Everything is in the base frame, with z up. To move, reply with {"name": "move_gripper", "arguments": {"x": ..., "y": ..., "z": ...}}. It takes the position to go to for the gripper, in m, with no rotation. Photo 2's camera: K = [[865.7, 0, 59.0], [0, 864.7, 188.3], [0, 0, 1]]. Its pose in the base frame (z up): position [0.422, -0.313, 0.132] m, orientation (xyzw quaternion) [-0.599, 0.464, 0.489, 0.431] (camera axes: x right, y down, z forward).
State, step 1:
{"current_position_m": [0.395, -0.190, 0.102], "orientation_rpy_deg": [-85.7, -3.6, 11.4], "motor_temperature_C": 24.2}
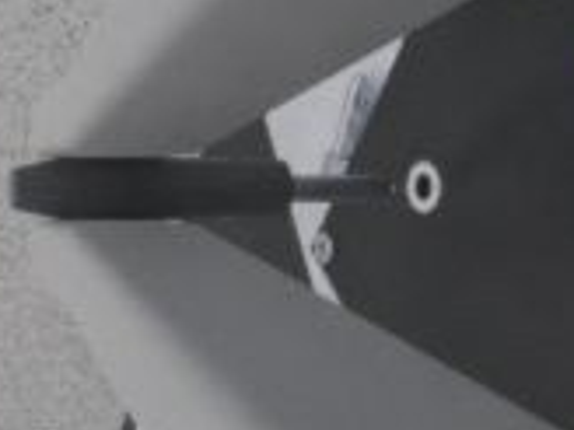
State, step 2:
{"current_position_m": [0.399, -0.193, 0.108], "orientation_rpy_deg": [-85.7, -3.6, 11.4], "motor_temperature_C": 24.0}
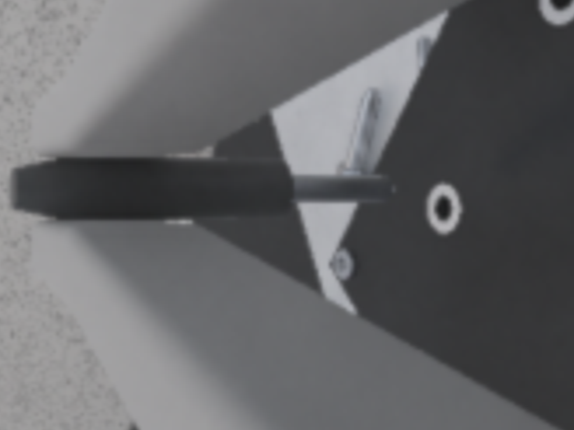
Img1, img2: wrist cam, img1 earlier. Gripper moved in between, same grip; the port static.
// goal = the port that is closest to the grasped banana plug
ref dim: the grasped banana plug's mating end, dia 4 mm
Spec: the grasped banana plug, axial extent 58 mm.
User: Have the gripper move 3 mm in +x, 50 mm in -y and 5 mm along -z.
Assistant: {"name": "move_gripper", "arguments": {"x": 0.402, "y": -0.243, "z": 0.103}}
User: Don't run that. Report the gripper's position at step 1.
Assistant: [0.395, -0.190, 0.102]
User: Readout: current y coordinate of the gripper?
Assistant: -0.193 m
